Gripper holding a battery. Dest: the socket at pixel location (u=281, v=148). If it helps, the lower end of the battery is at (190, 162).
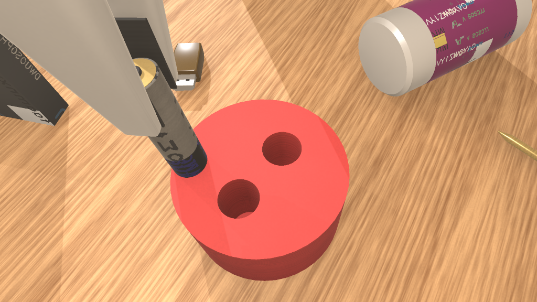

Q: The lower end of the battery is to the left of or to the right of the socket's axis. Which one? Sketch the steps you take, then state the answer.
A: Tip at (190, 162), socket at (281, 148)
Gap along the axis ≈ 0.5 mm
Pushed straight in, it lands at (190, 162)
Its miss has a component of 91.6 px to the left
Scale that way ≈ 2.48 px/mm
Offset = 91.6 / 2.48 = 36.9 mm
Final answer: Left
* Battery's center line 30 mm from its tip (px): (161, 117)
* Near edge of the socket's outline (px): (288, 164)
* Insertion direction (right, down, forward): [0.07, 0.52, 0.85]
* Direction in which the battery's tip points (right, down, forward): [0.13, 0.52, 0.84]
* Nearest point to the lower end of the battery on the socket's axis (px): (281, 147)
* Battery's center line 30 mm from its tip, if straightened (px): (166, 117)
